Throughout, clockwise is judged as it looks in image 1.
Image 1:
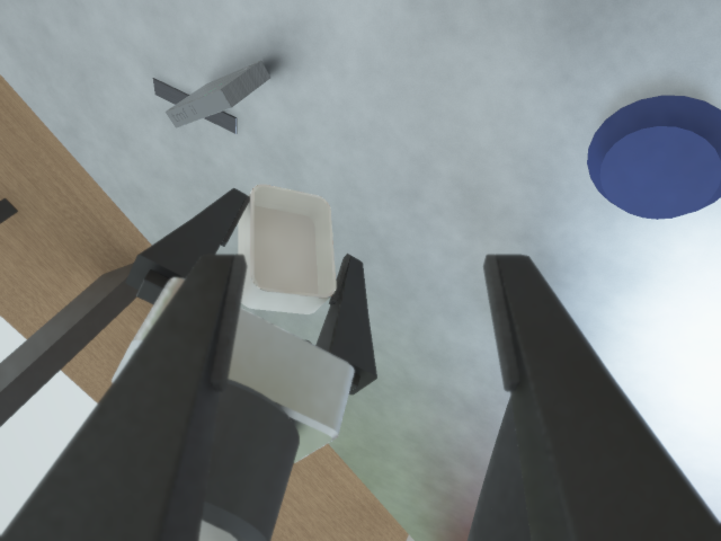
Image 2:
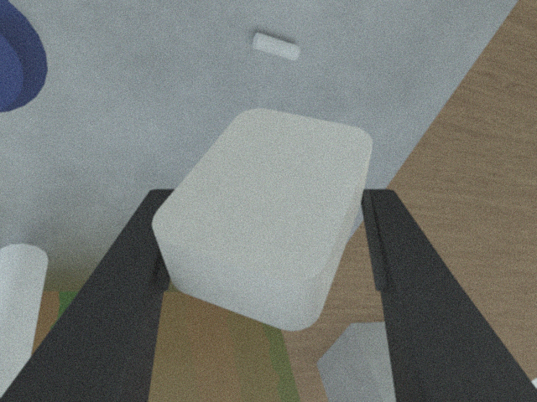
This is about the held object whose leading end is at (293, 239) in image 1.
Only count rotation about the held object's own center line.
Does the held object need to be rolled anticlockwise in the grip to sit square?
no
